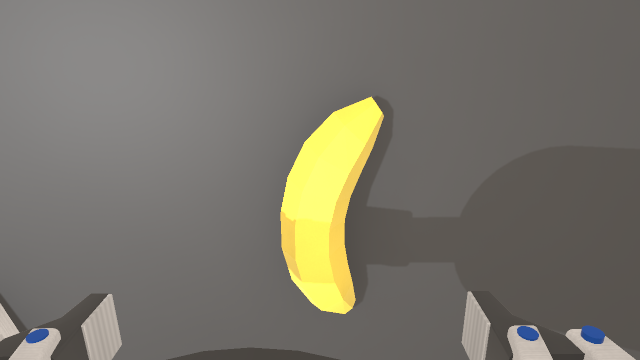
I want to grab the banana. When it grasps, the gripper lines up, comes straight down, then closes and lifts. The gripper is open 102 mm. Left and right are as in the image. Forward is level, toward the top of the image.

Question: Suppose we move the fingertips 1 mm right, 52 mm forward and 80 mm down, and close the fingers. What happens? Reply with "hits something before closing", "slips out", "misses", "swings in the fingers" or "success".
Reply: slips out

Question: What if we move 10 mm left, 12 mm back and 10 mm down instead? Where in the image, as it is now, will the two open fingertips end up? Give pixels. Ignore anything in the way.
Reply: [108, 330] and [420, 329]

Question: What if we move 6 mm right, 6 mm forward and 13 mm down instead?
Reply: [152, 275] and [469, 273]

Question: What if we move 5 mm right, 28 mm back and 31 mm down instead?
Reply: [181, 326] and [442, 325]
